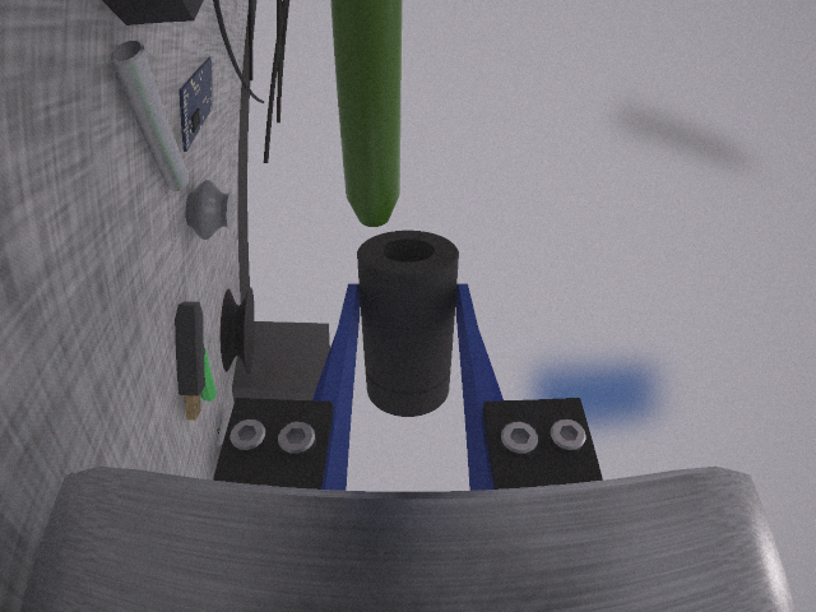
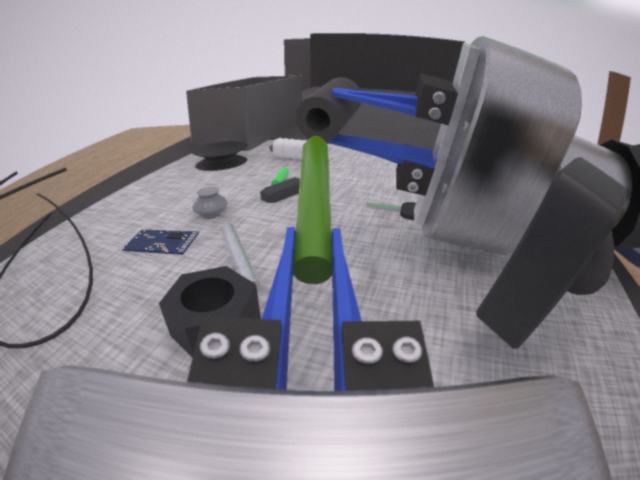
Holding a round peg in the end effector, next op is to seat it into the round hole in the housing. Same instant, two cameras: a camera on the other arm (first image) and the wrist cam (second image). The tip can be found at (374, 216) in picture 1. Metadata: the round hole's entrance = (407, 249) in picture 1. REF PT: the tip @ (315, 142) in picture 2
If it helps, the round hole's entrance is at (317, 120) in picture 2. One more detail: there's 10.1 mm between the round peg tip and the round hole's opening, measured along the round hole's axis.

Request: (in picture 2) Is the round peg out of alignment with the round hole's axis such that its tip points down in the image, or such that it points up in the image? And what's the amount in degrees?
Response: up, 1°
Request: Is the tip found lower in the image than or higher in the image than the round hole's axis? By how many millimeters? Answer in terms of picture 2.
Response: lower, 8.0 mm
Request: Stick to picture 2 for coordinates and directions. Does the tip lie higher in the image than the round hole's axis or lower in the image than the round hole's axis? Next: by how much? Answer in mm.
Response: lower, 8.0 mm
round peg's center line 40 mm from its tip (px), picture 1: (367, 46)
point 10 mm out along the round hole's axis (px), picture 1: (407, 211)
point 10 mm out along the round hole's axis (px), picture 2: (310, 126)
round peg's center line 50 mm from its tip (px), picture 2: (314, 200)
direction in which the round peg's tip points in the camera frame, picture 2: [0.00, -0.65, 0.76]
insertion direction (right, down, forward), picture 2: [0.32, -0.60, 0.73]
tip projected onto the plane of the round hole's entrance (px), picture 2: (322, 135)
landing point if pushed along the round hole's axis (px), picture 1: (375, 256)
